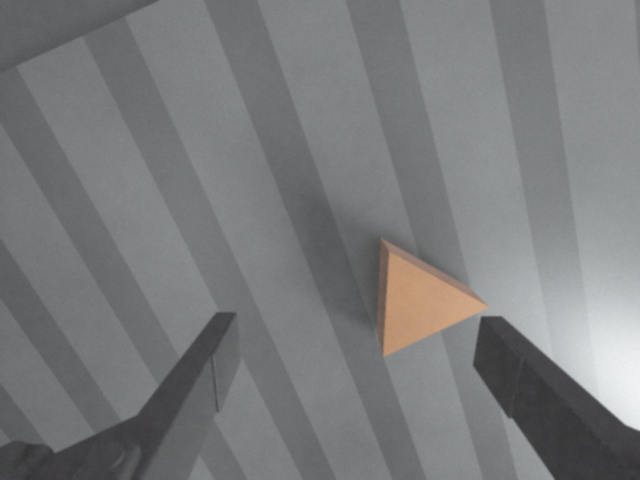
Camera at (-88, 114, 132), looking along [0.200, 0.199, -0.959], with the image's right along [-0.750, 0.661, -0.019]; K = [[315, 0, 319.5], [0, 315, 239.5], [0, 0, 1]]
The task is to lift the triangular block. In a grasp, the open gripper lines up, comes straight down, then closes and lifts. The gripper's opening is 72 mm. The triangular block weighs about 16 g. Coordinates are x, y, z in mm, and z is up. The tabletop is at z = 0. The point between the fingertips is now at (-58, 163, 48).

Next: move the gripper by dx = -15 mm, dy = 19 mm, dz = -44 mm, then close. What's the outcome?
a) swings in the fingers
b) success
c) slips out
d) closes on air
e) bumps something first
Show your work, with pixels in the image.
Open fingertips: (319, 287) and (484, 289)
Their height above the table: 4 mm
Way in: clear.
The fingers overlap it by 15 mm from their tips.
Width at the pads: 40 mm
Once gripped, the pads press on it head-on.
Weight: about 16 g
Center of mass: (414, 296), 6 mm horizontally from the middle of where it's gripped
The pads can hold that.
Answer: b

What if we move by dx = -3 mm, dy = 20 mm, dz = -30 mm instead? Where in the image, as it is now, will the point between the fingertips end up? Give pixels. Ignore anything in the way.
(385, 324)

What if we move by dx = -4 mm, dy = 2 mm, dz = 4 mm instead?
(373, 345)
